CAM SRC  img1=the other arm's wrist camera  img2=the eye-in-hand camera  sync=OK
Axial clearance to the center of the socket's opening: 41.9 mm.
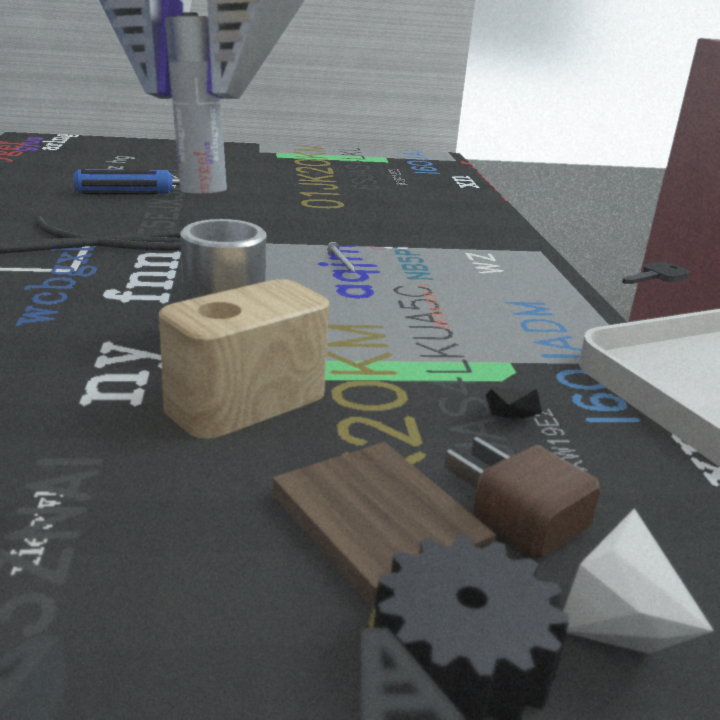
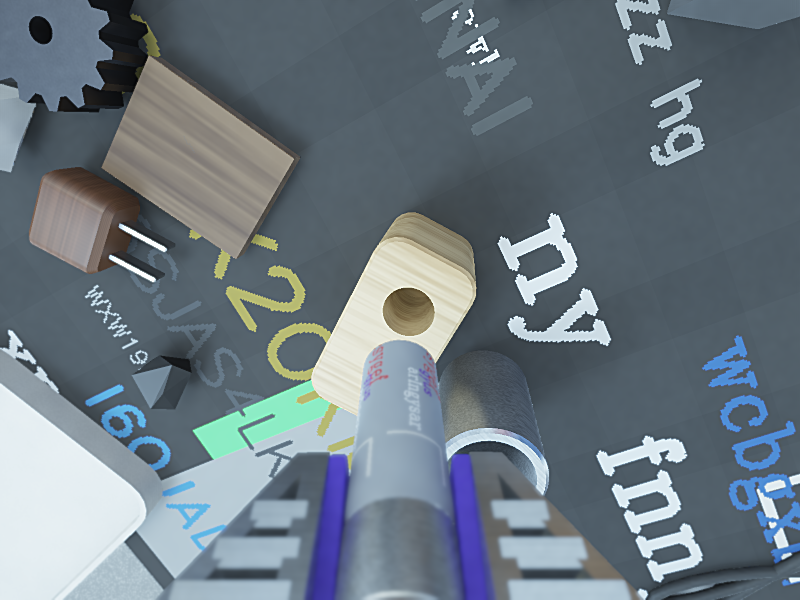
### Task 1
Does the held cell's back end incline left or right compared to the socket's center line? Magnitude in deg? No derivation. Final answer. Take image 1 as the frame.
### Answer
Left, 3.4°

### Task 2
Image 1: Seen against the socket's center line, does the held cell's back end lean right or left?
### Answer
Left

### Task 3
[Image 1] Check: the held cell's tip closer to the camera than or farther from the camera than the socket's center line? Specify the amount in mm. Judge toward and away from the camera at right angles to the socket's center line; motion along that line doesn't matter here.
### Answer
Closer, 3 mm

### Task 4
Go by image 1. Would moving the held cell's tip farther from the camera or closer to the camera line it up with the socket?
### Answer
Farther

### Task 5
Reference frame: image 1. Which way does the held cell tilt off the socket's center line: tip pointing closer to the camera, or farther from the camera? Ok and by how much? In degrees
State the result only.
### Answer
Closer, 7.7°

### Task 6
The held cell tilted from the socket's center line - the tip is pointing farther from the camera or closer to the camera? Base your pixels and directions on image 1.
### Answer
Closer

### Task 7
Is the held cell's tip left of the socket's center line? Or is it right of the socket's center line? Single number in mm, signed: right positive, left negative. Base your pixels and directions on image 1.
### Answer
-5

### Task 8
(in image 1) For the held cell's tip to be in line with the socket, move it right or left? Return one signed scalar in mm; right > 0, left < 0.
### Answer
5

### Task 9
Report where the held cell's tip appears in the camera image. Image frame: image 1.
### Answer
[203, 190]

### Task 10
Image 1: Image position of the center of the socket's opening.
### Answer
[219, 310]

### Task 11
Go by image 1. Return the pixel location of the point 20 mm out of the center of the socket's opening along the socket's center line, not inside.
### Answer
[219, 254]

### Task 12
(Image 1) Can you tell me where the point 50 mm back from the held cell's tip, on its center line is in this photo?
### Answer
[190, 17]

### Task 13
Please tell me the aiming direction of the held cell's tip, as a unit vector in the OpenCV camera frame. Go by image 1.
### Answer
[0.01, 0.94, 0.34]

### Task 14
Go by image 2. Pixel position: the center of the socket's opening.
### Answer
[408, 312]

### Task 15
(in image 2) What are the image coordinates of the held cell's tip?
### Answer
[399, 370]

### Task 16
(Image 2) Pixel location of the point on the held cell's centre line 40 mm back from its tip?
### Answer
[399, 553]

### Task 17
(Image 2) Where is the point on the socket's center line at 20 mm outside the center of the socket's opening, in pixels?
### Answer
[400, 342]

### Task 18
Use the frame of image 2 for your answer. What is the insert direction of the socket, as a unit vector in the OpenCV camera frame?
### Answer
[0.12, -0.34, 0.93]

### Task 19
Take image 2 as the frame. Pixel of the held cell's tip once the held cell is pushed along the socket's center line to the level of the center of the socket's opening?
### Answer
[417, 297]

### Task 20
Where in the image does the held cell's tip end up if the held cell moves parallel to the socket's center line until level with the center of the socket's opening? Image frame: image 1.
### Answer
[206, 313]

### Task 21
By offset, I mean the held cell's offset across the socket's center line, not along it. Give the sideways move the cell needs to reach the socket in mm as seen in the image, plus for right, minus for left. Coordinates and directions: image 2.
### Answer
-1 mm

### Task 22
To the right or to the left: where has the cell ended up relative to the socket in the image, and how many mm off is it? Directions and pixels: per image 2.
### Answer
To the right, 1 mm
